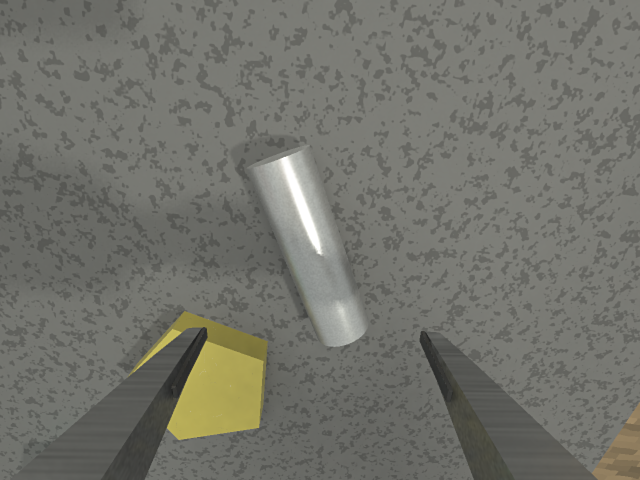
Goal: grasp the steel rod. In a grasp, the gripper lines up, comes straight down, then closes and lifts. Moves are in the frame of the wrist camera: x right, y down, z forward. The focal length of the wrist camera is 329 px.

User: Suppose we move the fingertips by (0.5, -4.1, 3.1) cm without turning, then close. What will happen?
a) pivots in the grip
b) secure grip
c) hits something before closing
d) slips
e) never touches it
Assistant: b
